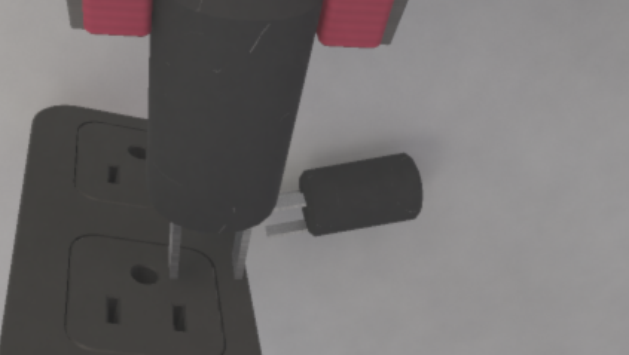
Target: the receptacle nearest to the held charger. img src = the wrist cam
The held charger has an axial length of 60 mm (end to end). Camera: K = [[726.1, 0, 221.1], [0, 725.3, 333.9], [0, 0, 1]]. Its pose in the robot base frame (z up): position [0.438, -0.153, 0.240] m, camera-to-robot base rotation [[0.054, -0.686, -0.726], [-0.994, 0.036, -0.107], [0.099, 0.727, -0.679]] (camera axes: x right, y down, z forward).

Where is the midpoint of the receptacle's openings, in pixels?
[145, 294]
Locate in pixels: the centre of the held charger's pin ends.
[203, 248]
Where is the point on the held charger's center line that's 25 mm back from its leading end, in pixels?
[215, 152]
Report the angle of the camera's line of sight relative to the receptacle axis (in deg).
48°
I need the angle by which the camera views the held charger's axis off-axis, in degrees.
42°
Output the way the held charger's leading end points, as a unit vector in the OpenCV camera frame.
[-0.10, 0.57, 0.81]
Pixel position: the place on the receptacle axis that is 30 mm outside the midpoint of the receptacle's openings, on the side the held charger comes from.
[180, 165]
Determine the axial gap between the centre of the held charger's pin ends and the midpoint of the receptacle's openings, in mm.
5.8 mm
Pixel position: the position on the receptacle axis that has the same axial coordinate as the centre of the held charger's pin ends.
[151, 272]
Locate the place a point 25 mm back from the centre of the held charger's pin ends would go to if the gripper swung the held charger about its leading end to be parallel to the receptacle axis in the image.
[237, 141]
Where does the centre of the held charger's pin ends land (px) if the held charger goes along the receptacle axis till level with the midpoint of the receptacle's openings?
[196, 269]
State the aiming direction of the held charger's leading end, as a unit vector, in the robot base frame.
[-0.99, 0.04, -0.15]
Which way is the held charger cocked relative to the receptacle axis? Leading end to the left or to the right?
right
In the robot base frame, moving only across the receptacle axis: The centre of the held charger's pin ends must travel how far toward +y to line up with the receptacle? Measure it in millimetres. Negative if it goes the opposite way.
10.7
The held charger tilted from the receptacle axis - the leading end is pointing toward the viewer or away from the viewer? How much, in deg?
away, 11°
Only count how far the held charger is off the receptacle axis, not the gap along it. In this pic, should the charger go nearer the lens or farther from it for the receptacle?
Nearer
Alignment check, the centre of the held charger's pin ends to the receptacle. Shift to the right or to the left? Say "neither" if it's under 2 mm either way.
left
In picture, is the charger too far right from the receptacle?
Yes
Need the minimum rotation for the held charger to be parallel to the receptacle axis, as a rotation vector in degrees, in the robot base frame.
[2, 8, -10]
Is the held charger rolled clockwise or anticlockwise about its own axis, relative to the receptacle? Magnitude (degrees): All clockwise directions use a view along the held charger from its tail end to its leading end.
0°
